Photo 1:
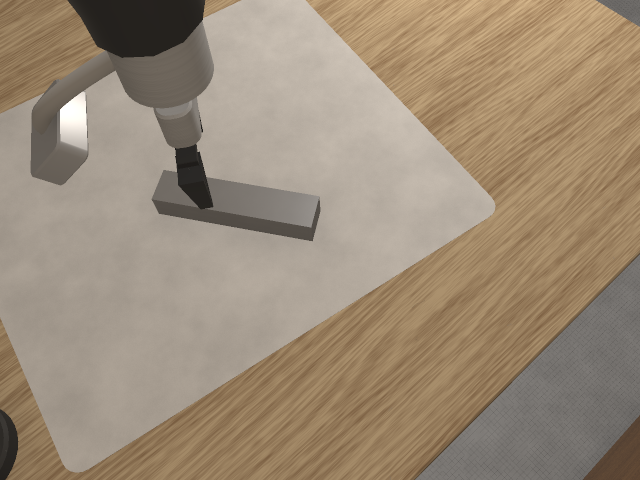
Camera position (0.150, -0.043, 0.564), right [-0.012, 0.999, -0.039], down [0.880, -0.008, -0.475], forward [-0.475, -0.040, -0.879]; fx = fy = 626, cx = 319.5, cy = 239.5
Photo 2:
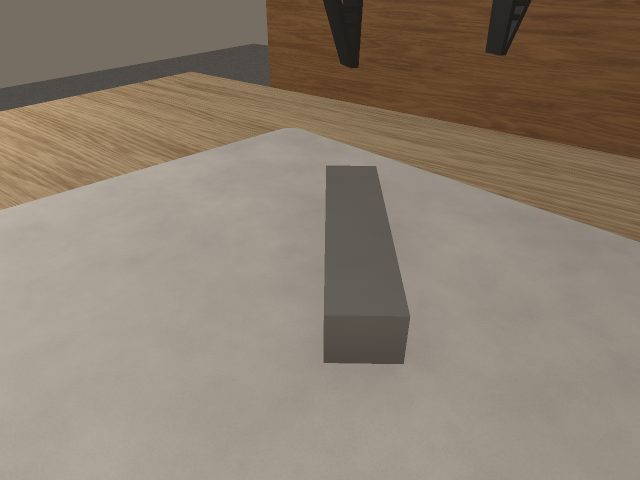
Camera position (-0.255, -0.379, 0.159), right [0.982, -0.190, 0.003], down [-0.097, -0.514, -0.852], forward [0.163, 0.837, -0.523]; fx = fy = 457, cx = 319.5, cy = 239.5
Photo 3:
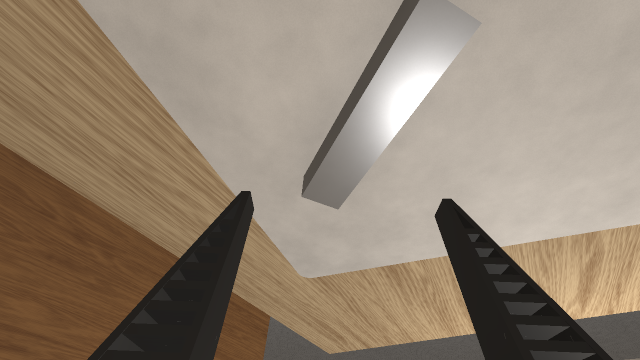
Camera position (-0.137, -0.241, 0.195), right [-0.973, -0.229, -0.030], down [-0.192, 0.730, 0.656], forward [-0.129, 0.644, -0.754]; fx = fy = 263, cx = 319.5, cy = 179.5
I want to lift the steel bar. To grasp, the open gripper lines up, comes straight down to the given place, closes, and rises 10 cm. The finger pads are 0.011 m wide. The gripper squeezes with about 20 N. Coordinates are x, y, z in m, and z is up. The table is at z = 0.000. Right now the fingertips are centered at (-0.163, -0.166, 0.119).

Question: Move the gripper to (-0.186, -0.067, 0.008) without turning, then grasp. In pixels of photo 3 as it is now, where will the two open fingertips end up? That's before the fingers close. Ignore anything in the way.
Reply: (294, 192) and (372, 195)

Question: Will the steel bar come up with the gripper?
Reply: No.

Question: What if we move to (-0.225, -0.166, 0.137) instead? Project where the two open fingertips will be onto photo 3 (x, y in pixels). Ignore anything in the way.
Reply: (401, 260) and (597, 268)

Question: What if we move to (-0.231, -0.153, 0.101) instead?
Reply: (387, 215) and (532, 220)

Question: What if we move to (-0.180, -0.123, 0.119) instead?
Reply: (280, 262) and (425, 268)

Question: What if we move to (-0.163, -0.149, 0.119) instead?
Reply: (250, 226) and (418, 232)

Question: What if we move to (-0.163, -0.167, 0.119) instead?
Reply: (252, 198) and (439, 205)

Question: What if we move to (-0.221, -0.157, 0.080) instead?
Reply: (367, 181) and (500, 186)

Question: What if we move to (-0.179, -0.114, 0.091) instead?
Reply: (282, 229) and (404, 234)
